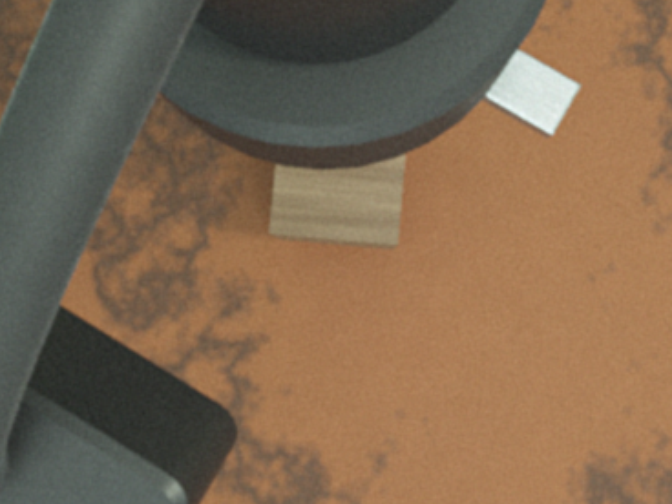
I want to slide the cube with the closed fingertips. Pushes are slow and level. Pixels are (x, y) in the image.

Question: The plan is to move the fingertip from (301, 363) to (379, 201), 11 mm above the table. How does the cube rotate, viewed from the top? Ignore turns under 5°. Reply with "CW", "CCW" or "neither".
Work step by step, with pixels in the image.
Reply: In the image, it goes mostly up.
The center of mass is at (340, 182).
The push's line passes right of the center of mass.
Pushing up, right of the center of mass, turns it counterclockwise.
Answer: CCW
